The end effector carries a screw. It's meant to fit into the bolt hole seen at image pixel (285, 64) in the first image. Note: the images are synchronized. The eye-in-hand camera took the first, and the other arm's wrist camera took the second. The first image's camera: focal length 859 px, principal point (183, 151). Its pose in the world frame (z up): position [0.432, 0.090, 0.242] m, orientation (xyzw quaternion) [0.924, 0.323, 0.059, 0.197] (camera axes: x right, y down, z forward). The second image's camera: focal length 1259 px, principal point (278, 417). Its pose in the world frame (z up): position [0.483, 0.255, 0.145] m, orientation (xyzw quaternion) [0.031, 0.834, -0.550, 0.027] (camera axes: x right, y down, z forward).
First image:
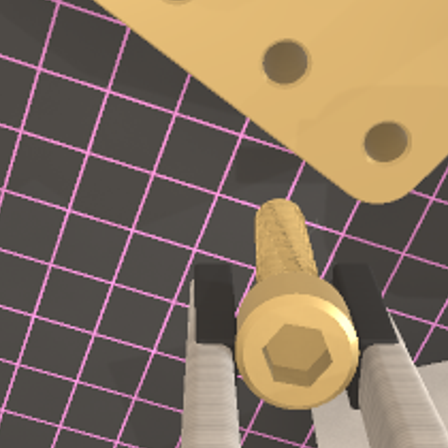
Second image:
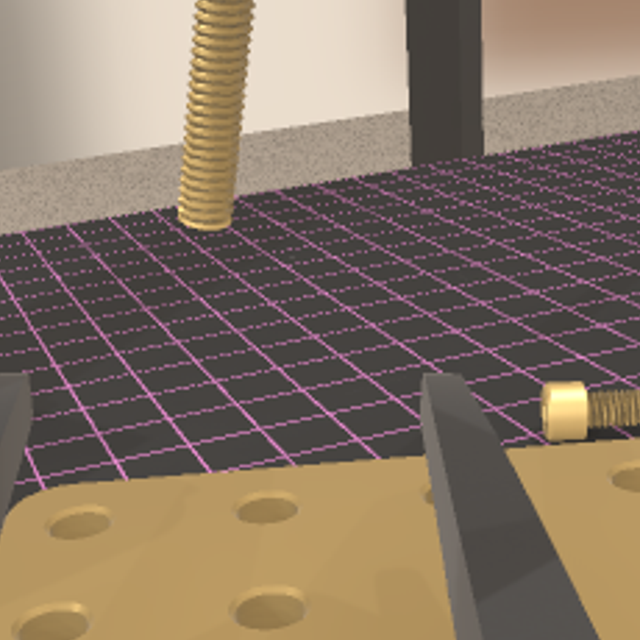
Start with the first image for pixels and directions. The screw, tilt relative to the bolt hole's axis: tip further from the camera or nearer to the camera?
further

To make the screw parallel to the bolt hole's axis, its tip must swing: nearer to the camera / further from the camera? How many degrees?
nearer, 14 degrees
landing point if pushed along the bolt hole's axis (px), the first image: (263, 128)
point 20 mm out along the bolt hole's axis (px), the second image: (257, 404)

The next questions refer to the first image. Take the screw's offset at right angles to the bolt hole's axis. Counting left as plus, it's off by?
9 mm

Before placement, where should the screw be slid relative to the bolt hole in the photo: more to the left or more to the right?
It should be slid more to the right.

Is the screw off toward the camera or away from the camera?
away from the camera

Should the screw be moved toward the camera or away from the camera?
toward the camera
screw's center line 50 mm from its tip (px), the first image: (291, 309)
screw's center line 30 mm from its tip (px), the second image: (220, 50)
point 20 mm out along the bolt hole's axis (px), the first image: (293, 91)
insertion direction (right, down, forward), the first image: [0.02, -0.40, 0.92]
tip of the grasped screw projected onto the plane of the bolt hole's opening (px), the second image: (230, 470)
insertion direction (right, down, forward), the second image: [0.08, 0.92, 0.39]
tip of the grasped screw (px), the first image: (279, 221)
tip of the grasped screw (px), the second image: (204, 219)
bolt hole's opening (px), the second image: (266, 506)
